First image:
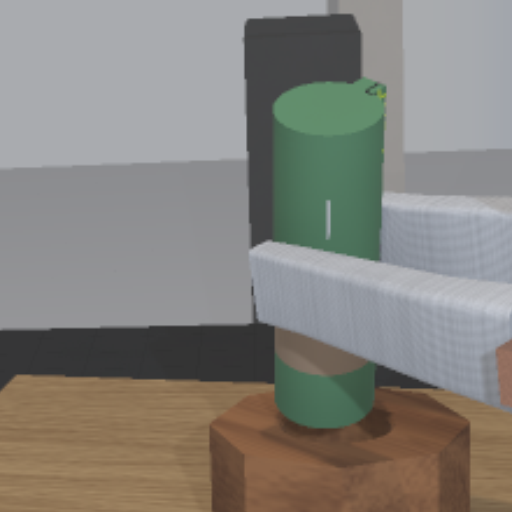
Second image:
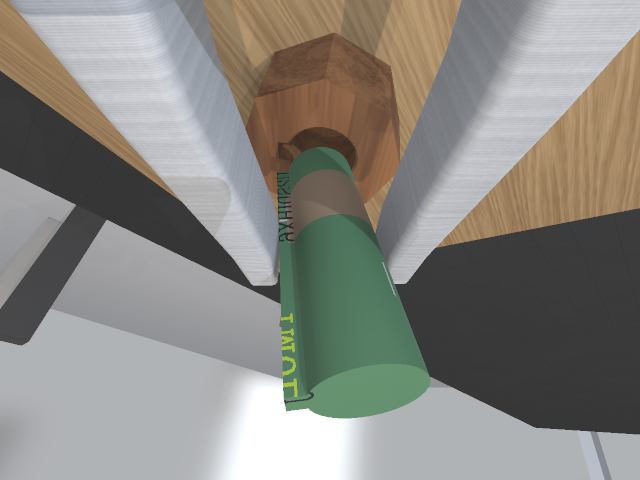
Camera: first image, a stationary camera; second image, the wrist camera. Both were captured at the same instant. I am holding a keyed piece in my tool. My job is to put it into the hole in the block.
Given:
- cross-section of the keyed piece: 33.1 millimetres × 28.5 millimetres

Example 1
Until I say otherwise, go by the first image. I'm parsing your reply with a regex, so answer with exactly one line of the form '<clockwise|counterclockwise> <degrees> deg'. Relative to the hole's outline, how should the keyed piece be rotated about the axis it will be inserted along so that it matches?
clockwise 4 deg

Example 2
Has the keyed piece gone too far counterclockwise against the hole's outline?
Yes

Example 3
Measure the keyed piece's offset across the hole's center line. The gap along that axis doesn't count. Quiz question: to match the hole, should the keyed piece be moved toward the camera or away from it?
Toward it

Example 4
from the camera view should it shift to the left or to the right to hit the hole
to the right

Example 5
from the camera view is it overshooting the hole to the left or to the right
to the left

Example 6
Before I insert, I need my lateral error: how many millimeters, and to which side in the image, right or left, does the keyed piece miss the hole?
3.5 mm, left

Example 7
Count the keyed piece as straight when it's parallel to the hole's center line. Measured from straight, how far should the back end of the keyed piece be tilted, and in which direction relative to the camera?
20°, away from the camera

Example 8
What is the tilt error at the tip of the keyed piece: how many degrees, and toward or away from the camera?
20° away from the camera

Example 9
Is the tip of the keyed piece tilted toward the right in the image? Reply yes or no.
no
